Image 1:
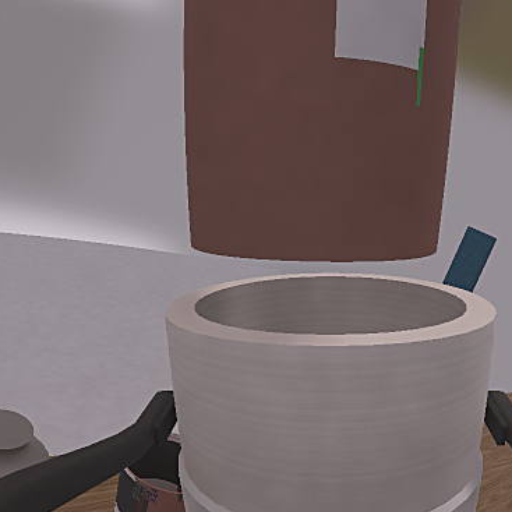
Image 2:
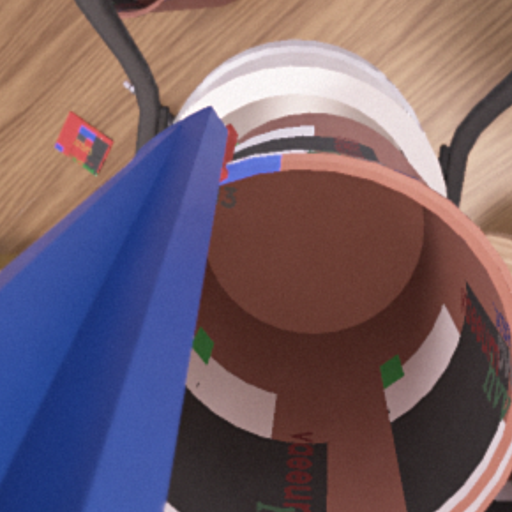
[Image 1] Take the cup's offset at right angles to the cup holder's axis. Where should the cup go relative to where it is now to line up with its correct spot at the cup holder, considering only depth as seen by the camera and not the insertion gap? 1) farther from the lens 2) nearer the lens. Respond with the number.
1
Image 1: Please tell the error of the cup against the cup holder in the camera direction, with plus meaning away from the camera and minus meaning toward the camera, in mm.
-2.1 mm
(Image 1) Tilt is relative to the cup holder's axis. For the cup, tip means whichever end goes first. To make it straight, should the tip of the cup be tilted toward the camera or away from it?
The tip should be tilted 2.5° toward the camera.
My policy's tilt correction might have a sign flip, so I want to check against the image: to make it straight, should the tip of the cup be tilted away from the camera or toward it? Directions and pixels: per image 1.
The tip should be tilted toward the camera.
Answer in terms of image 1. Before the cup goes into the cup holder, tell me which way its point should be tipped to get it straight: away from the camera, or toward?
Toward
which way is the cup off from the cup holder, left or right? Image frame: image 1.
left
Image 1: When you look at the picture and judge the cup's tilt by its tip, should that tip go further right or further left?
The tip should go further right.
